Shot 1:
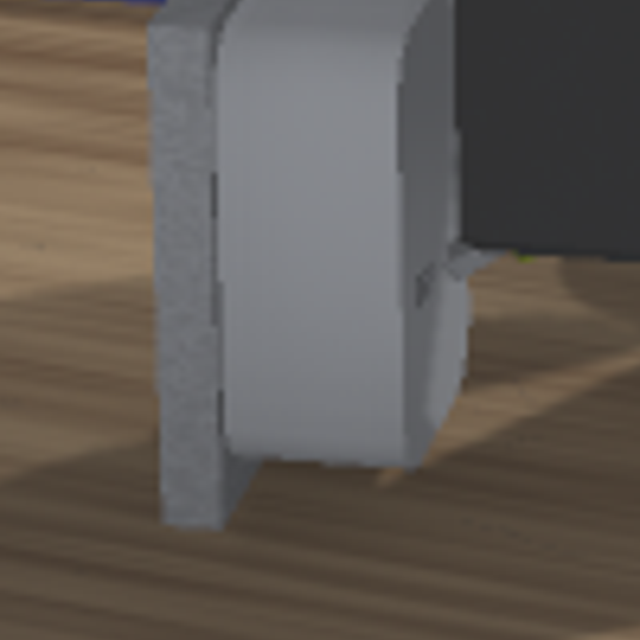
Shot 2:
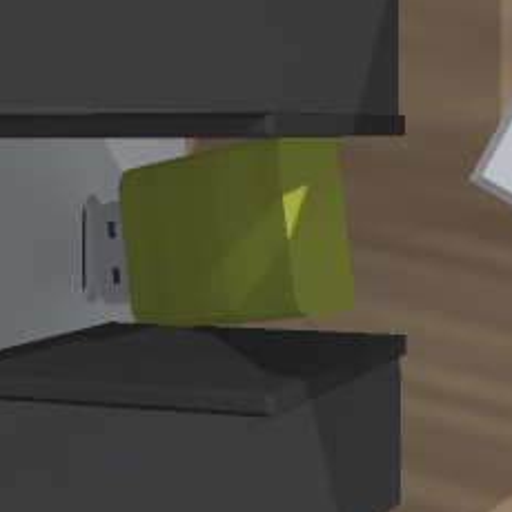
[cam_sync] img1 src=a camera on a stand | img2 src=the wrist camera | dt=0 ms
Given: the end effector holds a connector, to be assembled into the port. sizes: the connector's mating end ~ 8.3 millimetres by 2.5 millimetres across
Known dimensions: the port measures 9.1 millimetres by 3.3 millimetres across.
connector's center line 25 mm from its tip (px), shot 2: (286, 227)
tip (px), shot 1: (452, 261)
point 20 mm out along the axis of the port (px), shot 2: (315, 254)
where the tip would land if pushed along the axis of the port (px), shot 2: (76, 253)
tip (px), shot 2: (107, 254)
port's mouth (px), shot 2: (92, 248)
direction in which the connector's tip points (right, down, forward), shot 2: [-0.61, 0.14, 0.78]
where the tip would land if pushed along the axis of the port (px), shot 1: (424, 259)
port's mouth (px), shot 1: (425, 283)

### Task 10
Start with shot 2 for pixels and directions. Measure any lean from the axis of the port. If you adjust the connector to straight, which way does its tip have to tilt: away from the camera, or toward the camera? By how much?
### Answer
Toward the camera, 32 degrees

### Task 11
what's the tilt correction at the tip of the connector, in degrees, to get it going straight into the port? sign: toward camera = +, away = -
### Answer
+32°

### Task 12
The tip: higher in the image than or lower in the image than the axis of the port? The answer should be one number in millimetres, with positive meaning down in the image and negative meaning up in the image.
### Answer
0
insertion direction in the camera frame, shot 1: [-0.96, -0.02, 0.27]
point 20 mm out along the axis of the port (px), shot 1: (620, 297)

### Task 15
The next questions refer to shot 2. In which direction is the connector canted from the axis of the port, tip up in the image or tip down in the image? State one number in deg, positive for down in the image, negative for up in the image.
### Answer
5

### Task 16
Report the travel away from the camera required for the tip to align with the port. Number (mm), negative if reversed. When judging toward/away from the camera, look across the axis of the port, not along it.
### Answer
3

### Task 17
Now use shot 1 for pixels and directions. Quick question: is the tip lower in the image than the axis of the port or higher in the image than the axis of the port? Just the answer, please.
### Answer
higher
